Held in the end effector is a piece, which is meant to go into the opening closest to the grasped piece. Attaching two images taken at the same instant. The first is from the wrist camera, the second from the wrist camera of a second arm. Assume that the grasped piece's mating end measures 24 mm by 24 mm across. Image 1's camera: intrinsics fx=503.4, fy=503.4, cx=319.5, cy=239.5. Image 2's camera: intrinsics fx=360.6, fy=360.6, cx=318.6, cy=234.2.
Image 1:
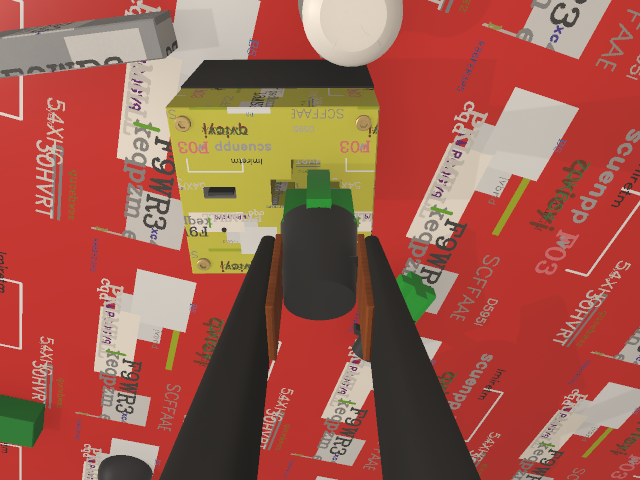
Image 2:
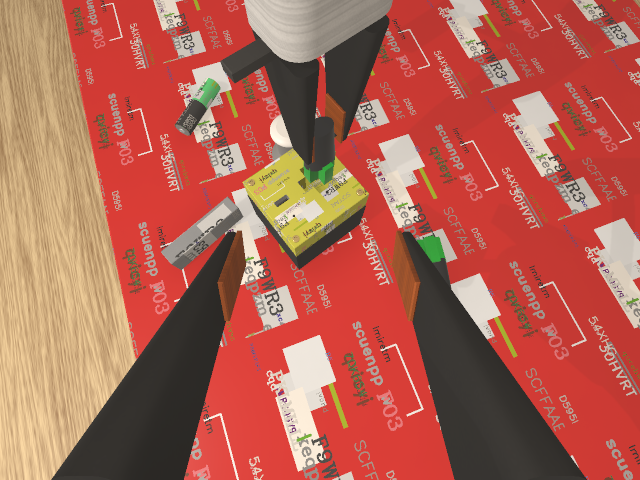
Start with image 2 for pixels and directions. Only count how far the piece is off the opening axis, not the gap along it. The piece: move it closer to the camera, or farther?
Closer
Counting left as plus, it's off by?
-3.7 mm
